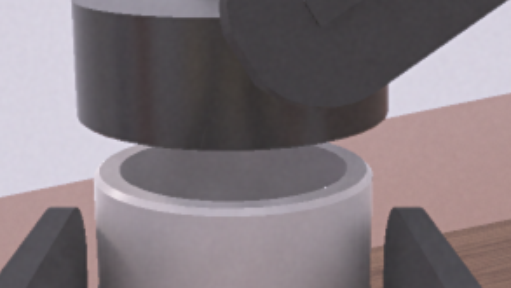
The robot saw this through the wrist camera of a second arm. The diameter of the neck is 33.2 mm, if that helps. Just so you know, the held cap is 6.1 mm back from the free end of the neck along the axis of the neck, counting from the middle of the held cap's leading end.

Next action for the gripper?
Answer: Shift the held cap 3 mm closer to the camera. Then push it straight on.

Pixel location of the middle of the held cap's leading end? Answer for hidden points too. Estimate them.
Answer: [232, 110]

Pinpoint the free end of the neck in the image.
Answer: [233, 165]

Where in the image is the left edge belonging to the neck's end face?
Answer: [100, 166]

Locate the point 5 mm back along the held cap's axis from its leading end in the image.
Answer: [232, 69]

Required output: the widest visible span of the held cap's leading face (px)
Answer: 309

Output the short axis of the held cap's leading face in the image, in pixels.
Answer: 72

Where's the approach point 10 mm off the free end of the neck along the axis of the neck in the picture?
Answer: [232, 83]

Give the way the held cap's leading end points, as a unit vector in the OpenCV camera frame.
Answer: [0.01, 0.97, 0.25]

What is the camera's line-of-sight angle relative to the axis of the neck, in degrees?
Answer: 74

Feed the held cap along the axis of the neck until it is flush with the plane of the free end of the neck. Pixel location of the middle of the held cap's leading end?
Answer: [233, 158]

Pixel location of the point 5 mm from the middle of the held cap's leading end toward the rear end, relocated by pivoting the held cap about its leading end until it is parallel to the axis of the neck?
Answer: [232, 69]
